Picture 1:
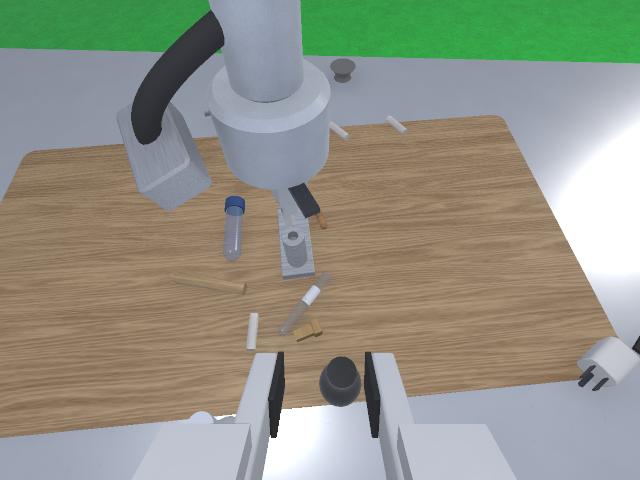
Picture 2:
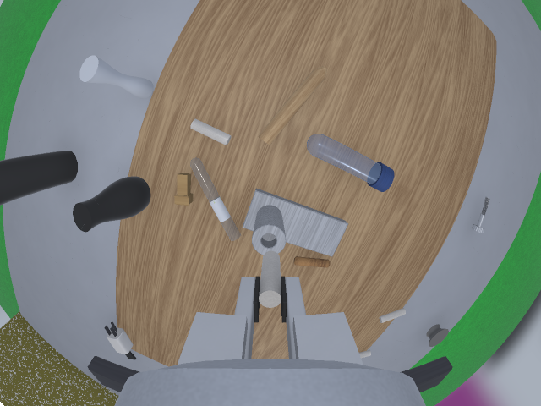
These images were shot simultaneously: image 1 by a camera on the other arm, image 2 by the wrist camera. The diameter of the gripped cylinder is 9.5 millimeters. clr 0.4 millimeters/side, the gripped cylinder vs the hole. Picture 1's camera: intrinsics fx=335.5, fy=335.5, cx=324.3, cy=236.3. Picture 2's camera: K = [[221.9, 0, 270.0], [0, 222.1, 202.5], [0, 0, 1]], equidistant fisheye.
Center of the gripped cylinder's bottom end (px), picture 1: (288, 221)
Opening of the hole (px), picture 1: (292, 235)
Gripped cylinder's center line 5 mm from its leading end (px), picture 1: (288, 218)
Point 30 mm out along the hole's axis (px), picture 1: (289, 218)
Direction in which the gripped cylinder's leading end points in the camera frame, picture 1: [0.01, 0.49, 0.87]
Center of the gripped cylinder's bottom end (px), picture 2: (271, 258)
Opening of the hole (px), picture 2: (268, 241)
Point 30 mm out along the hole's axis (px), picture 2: (268, 263)
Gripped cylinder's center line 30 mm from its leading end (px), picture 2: (270, 290)
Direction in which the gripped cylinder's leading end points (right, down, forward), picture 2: [0.02, -0.25, 0.97]
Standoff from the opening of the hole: 24.8 mm
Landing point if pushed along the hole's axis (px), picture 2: (271, 240)
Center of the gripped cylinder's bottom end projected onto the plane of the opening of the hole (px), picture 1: (291, 234)
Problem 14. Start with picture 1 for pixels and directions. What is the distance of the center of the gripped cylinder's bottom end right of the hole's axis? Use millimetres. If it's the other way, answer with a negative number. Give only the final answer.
-0.9
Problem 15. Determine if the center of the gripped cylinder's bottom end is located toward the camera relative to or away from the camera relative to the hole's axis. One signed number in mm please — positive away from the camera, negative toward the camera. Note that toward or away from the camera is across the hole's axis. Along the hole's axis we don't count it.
+1.3
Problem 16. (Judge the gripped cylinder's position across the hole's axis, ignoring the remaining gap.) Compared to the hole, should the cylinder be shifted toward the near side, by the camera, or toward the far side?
Toward the near side, 1.3 mm.
